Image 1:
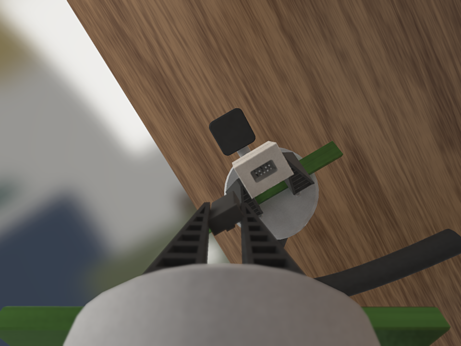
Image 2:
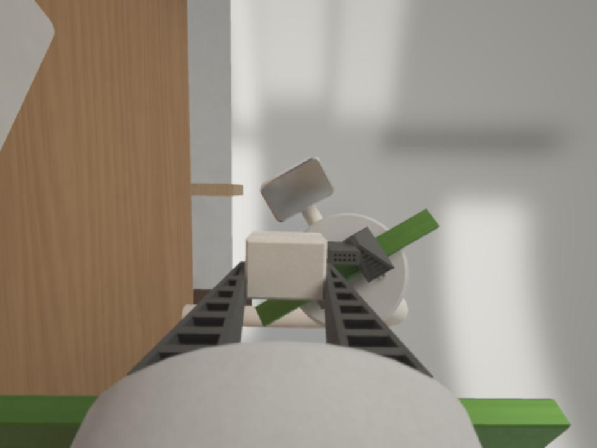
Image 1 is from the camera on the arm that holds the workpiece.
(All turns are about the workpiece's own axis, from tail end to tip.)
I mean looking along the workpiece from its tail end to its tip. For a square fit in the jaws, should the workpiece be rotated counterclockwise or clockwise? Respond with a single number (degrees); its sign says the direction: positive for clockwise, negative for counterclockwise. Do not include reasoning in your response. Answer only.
31
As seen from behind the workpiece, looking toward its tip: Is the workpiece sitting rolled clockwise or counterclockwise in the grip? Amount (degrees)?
31° counterclockwise
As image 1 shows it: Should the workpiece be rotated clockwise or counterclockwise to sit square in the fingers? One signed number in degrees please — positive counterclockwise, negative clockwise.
-31
